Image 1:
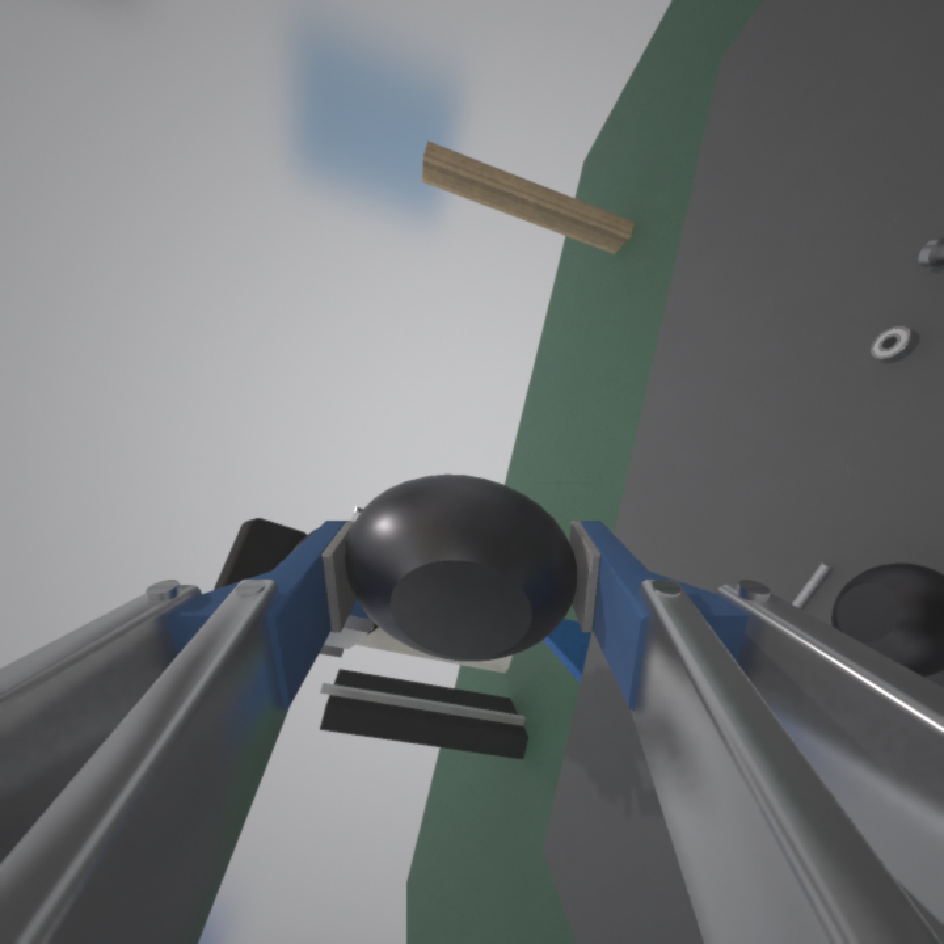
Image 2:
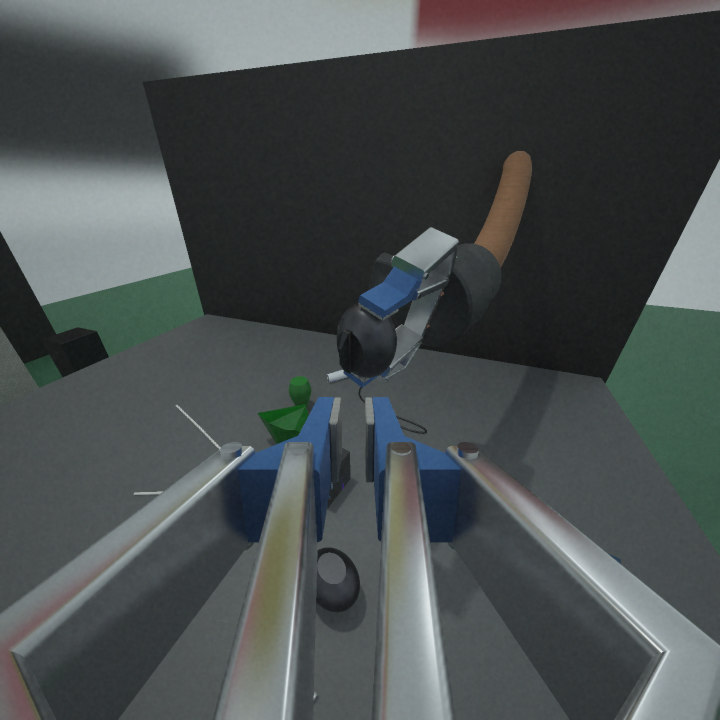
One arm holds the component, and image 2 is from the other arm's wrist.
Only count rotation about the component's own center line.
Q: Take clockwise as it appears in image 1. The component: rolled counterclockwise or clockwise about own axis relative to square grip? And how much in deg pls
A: clockwise, 15°

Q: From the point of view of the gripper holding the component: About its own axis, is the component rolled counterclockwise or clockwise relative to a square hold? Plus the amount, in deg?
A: clockwise, 15°

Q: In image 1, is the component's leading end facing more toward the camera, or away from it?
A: away

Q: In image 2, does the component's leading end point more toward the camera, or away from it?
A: toward

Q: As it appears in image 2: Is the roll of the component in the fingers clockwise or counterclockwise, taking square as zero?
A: counterclockwise
